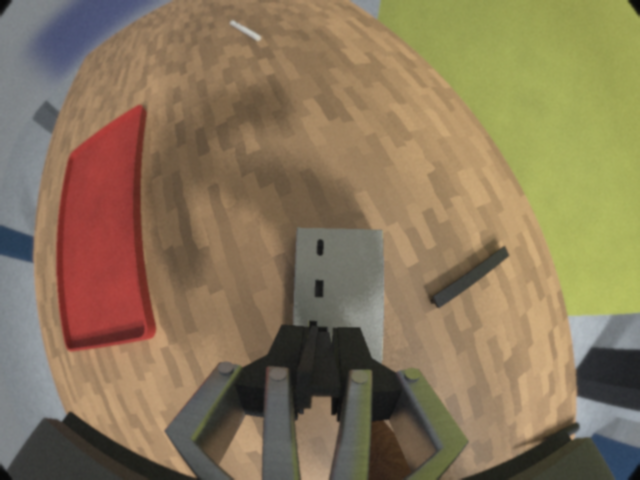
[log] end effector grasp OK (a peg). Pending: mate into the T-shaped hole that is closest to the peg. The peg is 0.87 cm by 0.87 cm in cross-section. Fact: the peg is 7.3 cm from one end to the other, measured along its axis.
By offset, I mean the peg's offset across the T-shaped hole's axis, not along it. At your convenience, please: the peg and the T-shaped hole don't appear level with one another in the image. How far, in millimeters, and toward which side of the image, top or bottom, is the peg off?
Toward the bottom, 1.2 mm

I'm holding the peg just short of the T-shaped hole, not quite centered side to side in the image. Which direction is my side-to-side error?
Rightward.
